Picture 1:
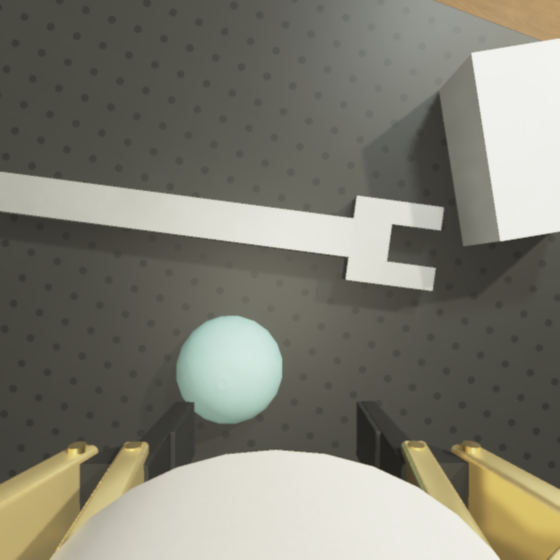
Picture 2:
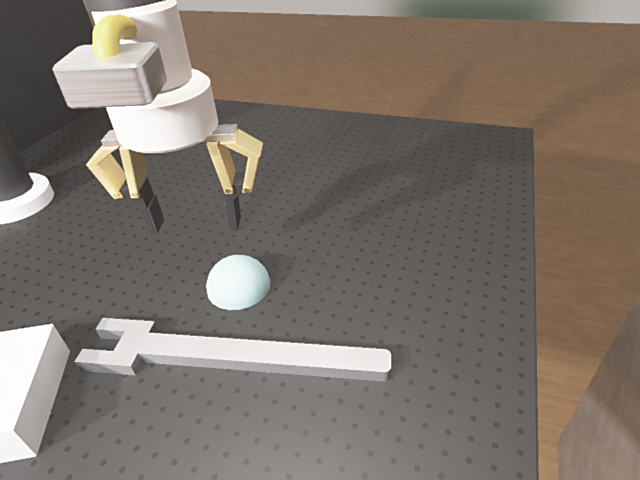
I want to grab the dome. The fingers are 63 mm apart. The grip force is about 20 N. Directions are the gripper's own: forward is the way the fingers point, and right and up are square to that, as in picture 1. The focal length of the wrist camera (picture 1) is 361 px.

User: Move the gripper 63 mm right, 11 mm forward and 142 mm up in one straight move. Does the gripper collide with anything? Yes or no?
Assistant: No

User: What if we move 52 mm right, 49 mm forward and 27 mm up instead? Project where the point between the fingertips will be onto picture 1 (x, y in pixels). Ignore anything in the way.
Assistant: (373, 337)

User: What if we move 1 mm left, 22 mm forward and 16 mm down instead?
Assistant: (273, 441)

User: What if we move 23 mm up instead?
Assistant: (275, 370)
